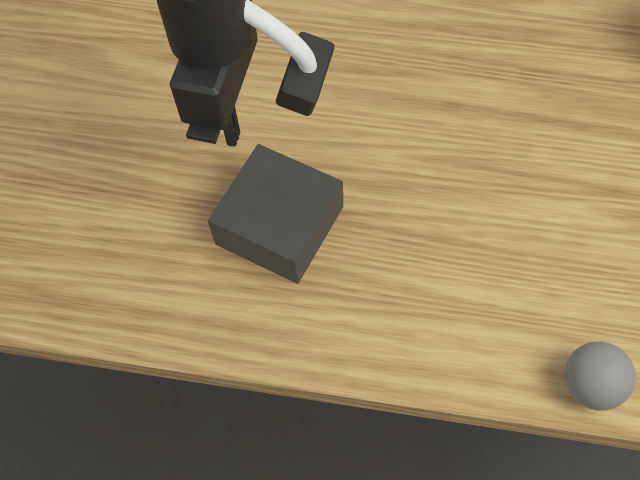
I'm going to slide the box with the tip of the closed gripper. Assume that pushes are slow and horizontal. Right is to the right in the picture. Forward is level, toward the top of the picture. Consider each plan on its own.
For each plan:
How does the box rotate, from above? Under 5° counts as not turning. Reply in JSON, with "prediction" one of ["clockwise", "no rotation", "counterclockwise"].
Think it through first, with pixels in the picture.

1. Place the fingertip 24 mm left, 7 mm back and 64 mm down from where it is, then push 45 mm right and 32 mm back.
Center of mass: [277, 213]
Path: [216, 182] to [263, 212]
Looking along the push, its line passes 11 mm right of the center of mass.
Pushing on the right turns it counterclockwise.
Answer: {"prediction": "counterclockwise"}

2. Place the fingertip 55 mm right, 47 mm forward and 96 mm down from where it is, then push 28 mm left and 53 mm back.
Center of mass: [277, 213]
Path: [303, 150] to [273, 197]
Looking along the push, its line passes 18 mm right of the center of mass.
Pushing on the right turns it counterclockwise.
Answer: {"prediction": "counterclockwise"}

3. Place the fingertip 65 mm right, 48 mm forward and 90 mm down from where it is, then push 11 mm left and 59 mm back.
Center of mass: [277, 213]
Path: [313, 146] to [300, 199]
Looking along the push, its line passes 16 mm left of the center of mass.
Pushing on the left turns it clockwise.
Answer: {"prediction": "clockwise"}
